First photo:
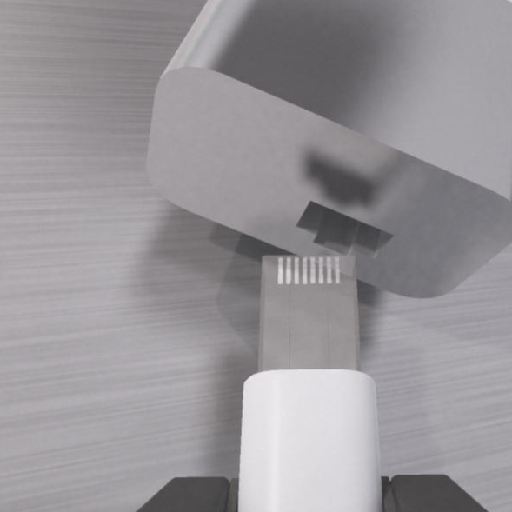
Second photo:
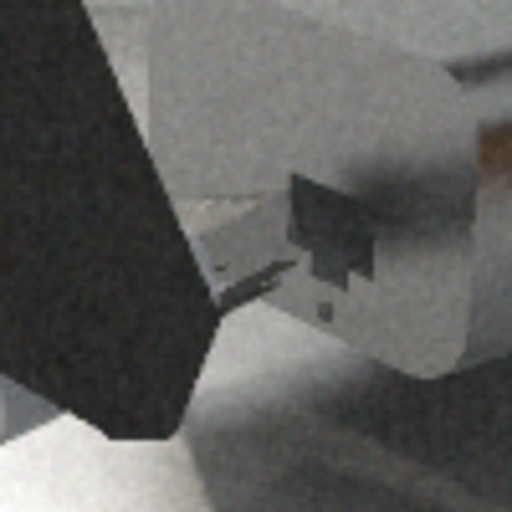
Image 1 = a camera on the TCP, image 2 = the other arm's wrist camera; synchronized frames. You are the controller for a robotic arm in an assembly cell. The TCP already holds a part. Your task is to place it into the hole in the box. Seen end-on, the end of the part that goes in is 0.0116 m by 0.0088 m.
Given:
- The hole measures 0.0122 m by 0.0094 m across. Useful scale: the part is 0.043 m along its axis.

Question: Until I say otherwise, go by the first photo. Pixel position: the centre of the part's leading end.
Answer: (308, 265)

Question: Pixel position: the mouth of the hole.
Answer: (343, 230)

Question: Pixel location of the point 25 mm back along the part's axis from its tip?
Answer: (310, 474)

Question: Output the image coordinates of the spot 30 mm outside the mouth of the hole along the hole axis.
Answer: (279, 450)

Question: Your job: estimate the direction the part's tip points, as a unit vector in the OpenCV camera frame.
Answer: [-0.01, -0.86, 0.50]

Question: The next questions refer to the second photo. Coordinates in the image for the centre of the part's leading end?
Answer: (247, 227)

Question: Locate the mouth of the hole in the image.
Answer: (330, 225)

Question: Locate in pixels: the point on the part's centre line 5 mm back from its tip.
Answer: (216, 244)

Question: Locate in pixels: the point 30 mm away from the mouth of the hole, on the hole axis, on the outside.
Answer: (63, 297)

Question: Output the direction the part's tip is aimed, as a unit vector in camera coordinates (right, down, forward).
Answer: [0.59, -0.28, 0.75]

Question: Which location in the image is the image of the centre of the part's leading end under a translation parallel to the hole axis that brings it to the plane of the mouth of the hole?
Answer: (308, 211)

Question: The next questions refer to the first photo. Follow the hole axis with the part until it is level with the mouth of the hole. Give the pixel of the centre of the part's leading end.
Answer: (323, 220)

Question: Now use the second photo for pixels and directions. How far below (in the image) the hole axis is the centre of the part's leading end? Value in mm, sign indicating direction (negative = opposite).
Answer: -2

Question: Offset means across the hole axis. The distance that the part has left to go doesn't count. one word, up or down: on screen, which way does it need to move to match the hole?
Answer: down

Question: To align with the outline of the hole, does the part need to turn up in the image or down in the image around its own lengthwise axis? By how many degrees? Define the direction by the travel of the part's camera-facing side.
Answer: Down, 17°

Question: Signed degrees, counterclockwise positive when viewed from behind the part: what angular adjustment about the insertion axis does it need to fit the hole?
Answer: -17

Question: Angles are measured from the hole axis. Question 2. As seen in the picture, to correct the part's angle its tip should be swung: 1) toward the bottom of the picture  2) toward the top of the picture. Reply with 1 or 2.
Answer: 1

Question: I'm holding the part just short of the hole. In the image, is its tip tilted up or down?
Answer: Up

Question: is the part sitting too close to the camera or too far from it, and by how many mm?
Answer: too far from the camera, 3 mm

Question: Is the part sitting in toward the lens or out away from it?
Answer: out

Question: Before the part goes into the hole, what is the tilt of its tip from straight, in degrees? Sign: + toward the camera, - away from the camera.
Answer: -15°

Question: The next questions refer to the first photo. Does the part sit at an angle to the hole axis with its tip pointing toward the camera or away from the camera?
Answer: Toward

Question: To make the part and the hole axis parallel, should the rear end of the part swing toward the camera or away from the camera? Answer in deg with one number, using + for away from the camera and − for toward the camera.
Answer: -4
